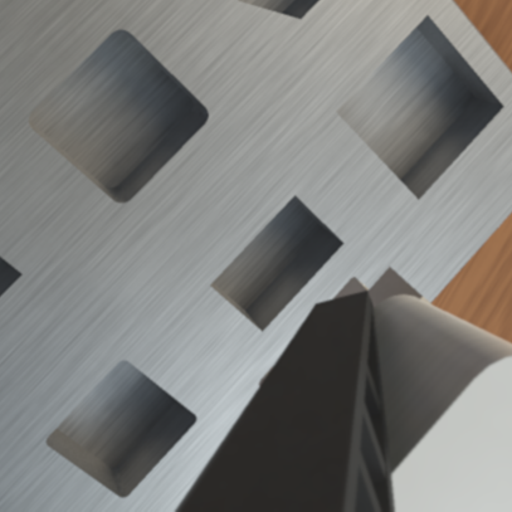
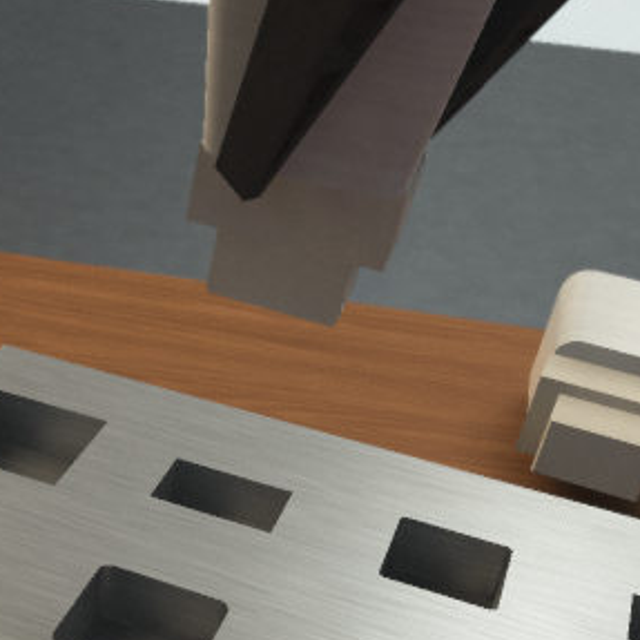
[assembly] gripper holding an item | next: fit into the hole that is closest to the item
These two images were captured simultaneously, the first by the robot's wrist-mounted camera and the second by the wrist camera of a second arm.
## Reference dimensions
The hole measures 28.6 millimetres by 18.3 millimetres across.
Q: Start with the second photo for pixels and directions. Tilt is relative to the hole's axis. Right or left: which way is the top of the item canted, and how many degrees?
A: Right, 3 degrees
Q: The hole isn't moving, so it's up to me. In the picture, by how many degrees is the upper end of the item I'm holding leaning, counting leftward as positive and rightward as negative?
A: -3°
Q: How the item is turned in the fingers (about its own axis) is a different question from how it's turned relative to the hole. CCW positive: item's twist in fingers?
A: +27°
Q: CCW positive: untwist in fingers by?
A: -27°
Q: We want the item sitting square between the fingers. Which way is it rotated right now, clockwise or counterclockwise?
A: Right now it's rotated counterclockwise, by 27°.
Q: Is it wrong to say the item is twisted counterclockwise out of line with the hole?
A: No
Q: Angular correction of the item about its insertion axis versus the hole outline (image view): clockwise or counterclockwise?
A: clockwise
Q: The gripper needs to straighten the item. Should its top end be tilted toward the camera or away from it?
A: away
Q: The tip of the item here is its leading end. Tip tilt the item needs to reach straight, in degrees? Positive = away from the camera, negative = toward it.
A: -2°
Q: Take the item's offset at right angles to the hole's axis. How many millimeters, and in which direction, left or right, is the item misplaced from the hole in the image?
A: 4 mm, right
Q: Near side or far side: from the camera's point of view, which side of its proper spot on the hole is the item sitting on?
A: Near side
